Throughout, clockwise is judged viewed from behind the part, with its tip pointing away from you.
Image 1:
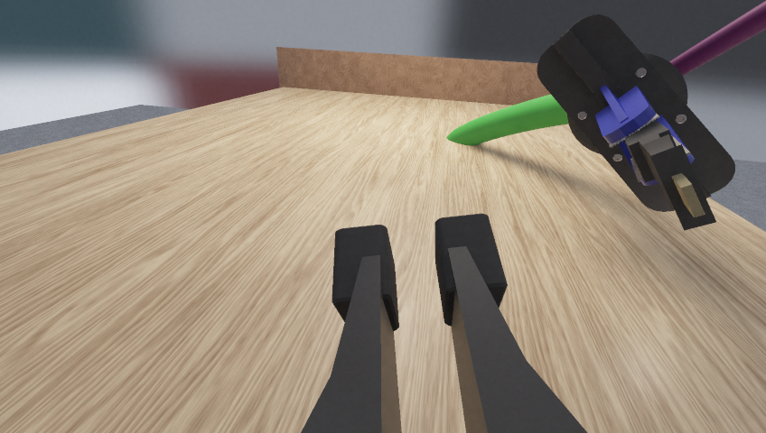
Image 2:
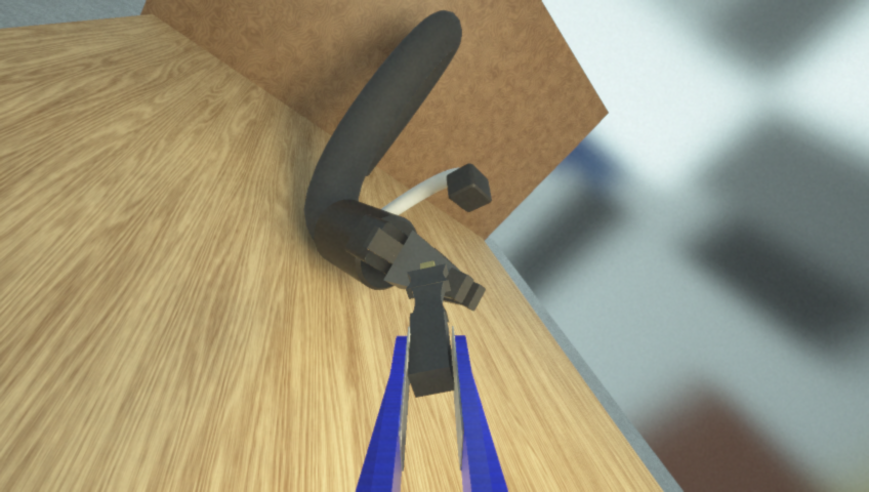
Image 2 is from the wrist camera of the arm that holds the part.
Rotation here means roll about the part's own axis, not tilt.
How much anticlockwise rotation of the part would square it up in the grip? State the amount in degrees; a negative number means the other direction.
-13
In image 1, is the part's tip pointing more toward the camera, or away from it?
toward
